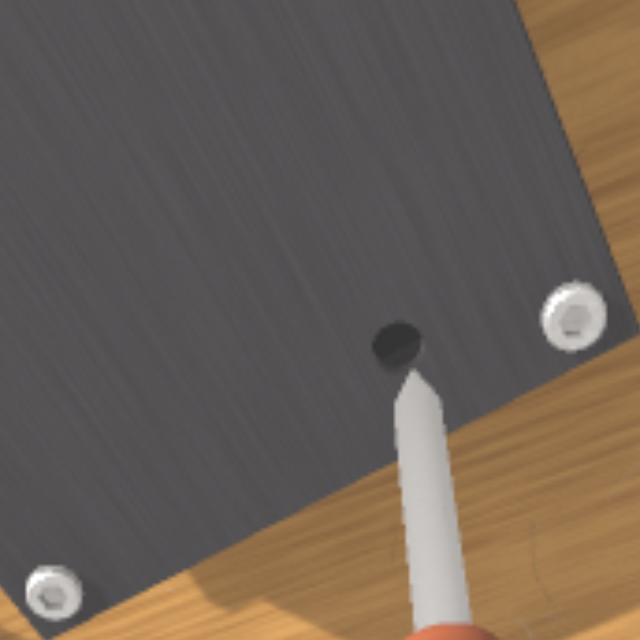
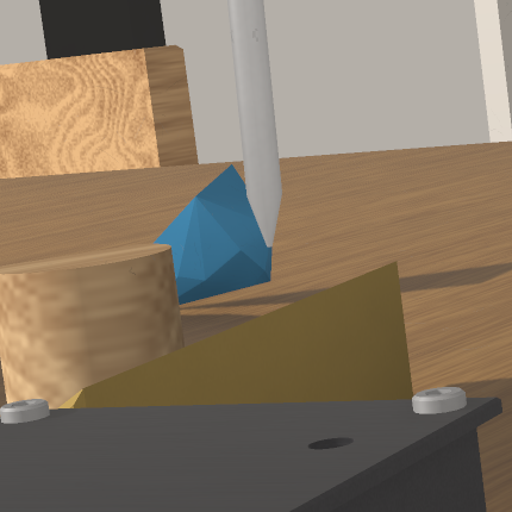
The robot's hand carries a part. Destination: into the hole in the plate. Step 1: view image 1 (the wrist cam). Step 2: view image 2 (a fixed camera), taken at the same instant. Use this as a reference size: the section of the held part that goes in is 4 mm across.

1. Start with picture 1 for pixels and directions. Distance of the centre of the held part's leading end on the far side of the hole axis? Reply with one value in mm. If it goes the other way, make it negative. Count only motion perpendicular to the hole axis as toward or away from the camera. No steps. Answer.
-6.9
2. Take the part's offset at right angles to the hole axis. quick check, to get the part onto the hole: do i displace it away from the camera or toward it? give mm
away from the camera, 6.9 mm
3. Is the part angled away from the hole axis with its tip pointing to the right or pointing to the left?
right
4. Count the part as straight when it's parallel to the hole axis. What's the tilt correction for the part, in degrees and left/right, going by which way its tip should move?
2° left
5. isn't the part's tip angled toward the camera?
yes
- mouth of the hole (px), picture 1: (398, 348)
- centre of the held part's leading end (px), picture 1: (413, 372)
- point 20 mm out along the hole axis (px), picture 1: (413, 437)
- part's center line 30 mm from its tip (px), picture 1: (437, 581)
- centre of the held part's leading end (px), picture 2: (269, 246)
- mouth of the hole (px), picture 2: (331, 443)
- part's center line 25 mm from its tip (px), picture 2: (247, 25)
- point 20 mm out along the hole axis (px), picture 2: (308, 267)
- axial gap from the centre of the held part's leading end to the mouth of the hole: 22.3 mm
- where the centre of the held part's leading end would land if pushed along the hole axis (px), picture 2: (294, 438)
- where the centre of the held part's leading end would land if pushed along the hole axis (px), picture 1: (395, 277)
